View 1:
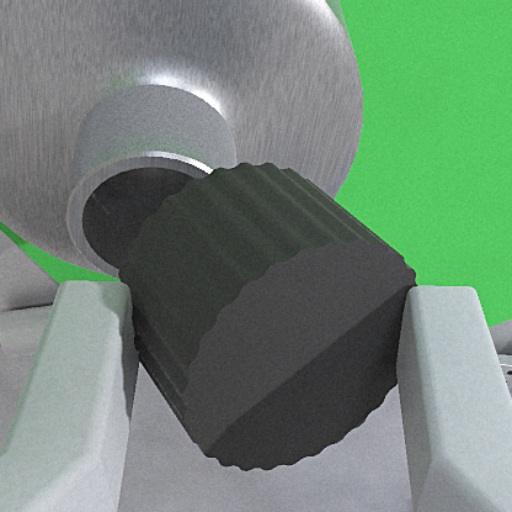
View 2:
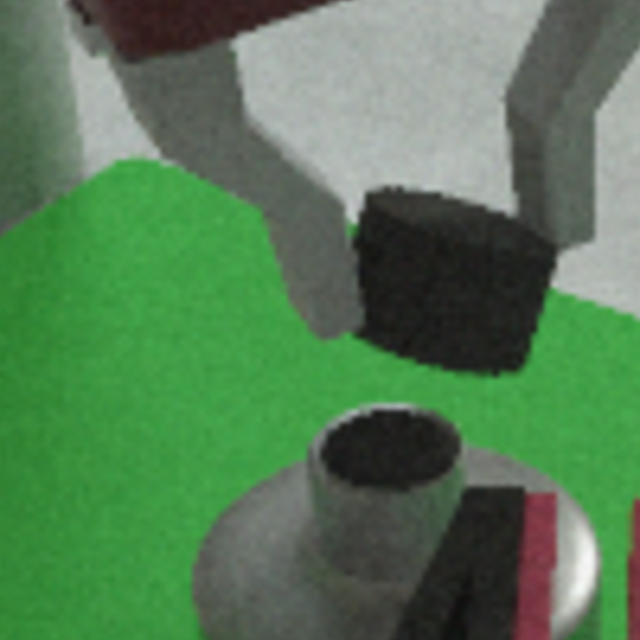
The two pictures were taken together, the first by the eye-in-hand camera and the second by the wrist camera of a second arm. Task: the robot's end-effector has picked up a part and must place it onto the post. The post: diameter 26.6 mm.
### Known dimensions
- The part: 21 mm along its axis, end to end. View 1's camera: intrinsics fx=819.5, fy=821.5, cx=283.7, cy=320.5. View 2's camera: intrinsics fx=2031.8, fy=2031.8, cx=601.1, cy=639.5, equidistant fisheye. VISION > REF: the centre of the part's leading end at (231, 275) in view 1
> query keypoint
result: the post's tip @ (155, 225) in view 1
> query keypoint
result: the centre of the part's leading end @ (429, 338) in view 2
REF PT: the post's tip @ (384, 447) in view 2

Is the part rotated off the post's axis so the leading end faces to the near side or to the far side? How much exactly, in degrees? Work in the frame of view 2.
near side, 17°

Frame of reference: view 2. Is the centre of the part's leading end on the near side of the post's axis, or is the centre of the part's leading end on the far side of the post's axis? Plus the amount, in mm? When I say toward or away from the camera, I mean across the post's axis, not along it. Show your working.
View 2: leading end at (429, 338), post at (384, 447)
View 1: leading end at (231, 275), post at (155, 225)
Let g be the gap along the axis, d the offset away from view 2's camera, and s the offset to the right in view 2
s ≈ 8.7 mm
In view 2 it looks 17.4 mm out along the axis: 0.8 g + 0.6 d - 0.01 s = 17.4
In view 1 it looks 6.3 mm out along the axis: 0.64 g - 0.74 d + 0.2 s = 6.3
Solving: g = 16.1 mm, d = 7.7 mm
Final answer: far side, 7.7 mm

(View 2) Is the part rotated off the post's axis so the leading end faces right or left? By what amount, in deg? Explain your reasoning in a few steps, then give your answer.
Leading end at (429, 338)
20 mm back along its center line: (462, 224)
If it were straight, that would be at (422, 235)
The difference has a component of 41.1 px right
At about 6.2 px/mm, that's 41.1 / 6.2 = 6.6 mm
Its tail end leans asin(6.6 / 20) = 19° that way, so its leading end points left
Final answer: left, 19°

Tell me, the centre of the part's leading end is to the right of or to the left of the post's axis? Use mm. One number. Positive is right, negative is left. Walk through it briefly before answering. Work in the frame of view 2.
Leading end at (429, 338), post at (384, 447)
Gap along the axis ≈ 16.0 mm
Pushed straight on, it lands at (434, 416)
Its miss has a component of 51.7 px right
Scale that way ≈ 5.92 px/mm
Offset = 51.7 / 5.92 = 8.7 mm
Final answer: 8.7
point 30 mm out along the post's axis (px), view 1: (151, 378)
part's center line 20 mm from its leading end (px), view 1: (306, 359)
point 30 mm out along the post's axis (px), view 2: (372, 297)
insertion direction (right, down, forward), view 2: [0.00, 0.74, 0.68]
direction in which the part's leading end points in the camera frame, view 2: [-0.29, 0.88, 0.37]
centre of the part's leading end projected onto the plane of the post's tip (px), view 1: (226, 202)
